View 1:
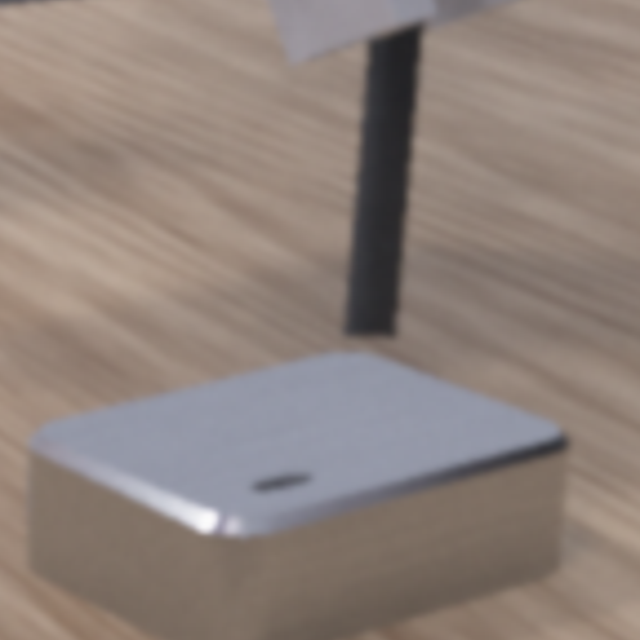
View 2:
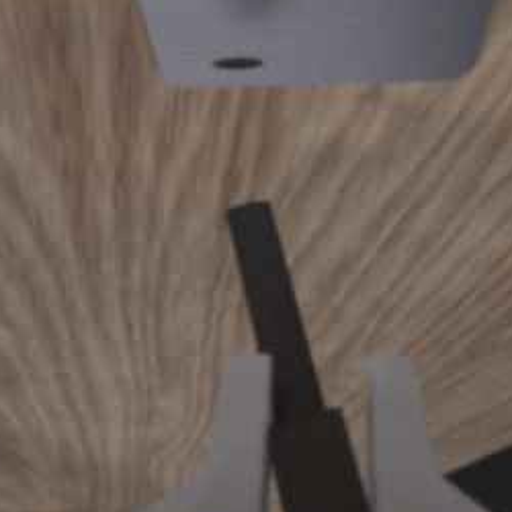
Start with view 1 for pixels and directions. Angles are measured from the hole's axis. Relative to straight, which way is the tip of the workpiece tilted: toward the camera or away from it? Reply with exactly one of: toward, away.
toward
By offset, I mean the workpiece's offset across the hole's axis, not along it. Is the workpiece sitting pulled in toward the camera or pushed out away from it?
Pulled in toward the camera, 7.8 mm.
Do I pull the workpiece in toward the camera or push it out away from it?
Push it out away from the camera, 7.8 mm.
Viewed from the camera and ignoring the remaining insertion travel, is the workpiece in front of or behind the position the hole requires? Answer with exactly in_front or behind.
in_front
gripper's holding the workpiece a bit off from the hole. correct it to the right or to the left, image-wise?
to the left
